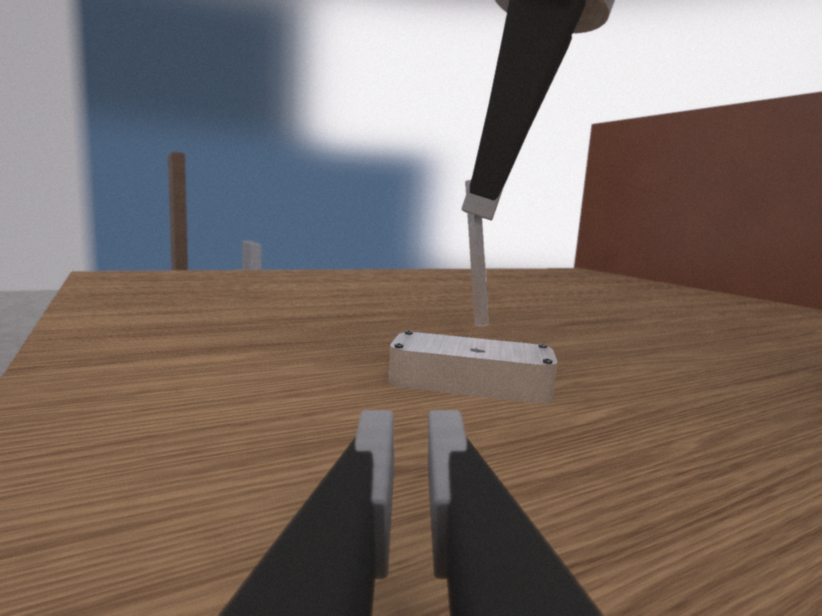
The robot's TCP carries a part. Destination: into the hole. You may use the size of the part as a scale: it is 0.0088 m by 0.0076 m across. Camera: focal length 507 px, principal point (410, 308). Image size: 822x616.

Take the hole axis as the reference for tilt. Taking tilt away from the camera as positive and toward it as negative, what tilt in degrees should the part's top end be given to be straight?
+3°
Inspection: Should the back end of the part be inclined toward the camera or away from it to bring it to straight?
The back end should be inclined 3° away from the camera.
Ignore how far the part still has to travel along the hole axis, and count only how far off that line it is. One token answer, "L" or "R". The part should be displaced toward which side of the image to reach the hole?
L
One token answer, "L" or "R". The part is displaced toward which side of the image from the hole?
R
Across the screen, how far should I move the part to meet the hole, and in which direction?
1 mm to the left
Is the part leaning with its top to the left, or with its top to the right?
Top to the left
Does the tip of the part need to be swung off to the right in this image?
No.
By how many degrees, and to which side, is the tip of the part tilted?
8° to the right
